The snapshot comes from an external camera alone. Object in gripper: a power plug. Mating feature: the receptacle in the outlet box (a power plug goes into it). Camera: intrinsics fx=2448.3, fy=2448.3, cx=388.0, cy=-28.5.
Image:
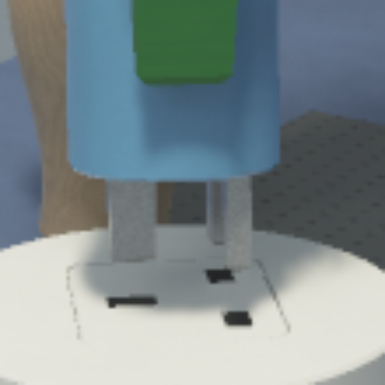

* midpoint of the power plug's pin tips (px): (175, 256)
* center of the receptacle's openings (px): (174, 299)
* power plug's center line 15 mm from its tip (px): (174, 172)
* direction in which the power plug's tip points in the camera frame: [0.00, 1.00, 0.09]
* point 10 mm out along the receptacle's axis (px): (175, 245)
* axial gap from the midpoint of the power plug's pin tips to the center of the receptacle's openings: 7.5 mm
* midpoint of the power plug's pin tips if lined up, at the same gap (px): (175, 258)
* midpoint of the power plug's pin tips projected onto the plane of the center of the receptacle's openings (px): (174, 297)
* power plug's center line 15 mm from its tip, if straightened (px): (175, 174)
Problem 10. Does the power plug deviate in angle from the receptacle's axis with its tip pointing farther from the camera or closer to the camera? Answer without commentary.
closer
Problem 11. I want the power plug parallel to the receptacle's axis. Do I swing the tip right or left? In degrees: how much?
1° left
